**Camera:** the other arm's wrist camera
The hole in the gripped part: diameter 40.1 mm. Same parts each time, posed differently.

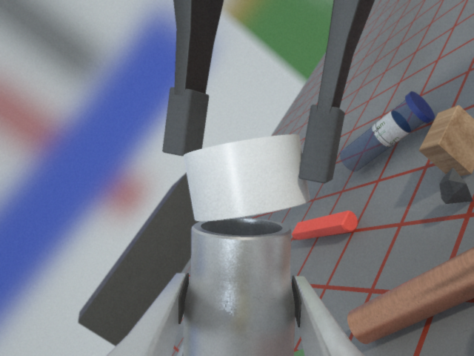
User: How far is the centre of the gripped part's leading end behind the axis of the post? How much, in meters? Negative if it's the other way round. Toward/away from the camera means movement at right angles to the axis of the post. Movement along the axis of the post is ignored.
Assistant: -0.0019
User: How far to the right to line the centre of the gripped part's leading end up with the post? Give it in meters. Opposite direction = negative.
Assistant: -0.0040

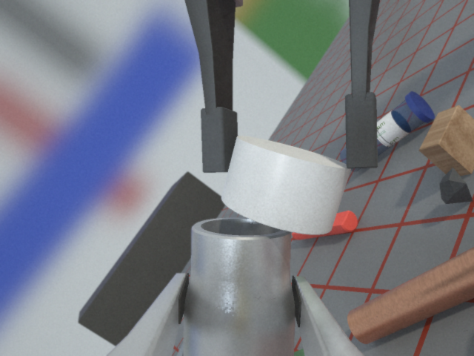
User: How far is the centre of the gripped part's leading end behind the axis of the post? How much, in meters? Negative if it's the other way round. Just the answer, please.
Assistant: 0.0025
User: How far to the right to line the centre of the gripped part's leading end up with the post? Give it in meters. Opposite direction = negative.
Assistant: -0.0134

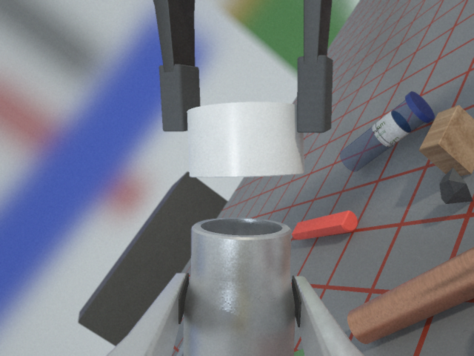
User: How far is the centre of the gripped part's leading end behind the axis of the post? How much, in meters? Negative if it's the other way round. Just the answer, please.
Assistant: 0.0021
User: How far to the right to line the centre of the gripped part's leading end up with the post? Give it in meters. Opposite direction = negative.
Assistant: -0.0016

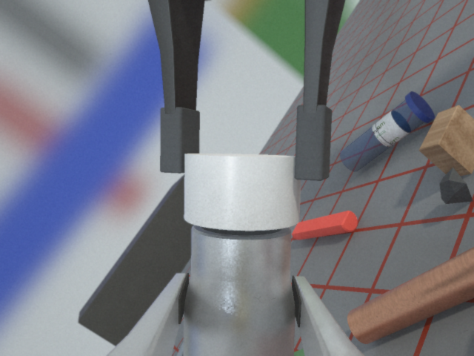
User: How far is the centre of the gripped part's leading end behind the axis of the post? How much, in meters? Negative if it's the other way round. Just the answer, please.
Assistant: 0.0000
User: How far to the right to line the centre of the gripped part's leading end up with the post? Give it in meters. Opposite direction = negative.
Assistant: 0.0000

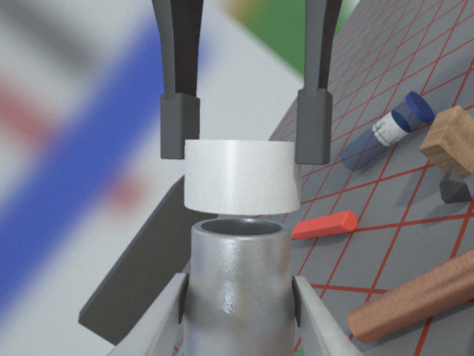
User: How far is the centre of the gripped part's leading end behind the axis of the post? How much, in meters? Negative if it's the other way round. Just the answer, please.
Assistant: -0.0001
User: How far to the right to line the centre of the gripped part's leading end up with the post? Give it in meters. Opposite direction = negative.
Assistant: 0.0000
